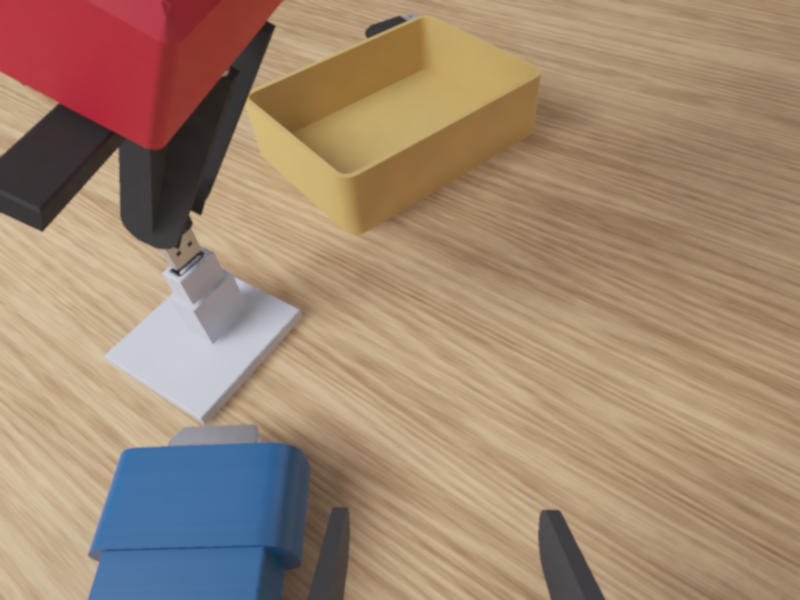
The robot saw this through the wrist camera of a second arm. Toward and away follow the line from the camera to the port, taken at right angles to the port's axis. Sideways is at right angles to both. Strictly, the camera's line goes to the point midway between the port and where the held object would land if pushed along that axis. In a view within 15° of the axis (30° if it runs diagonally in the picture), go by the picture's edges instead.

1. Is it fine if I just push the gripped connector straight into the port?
Yes. It's lined up and straight, so push it straight in.

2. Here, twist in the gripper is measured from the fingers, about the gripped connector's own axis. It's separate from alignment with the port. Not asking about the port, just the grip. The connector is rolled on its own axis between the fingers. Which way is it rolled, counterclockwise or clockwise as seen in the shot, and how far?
Clockwise, 19°

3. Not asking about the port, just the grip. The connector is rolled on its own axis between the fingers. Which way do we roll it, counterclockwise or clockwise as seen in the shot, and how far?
Counterclockwise, 19°
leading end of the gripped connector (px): (186, 257)
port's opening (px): (188, 262)
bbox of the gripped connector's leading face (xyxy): [169, 245, 202, 270]
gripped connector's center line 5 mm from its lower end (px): (180, 247)
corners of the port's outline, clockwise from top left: (169, 270), (195, 248), (205, 253), (180, 276)
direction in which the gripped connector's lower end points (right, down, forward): [0.07, 0.63, 0.77]
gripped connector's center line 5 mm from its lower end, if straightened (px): (180, 247)
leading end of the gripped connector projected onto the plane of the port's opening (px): (188, 261)
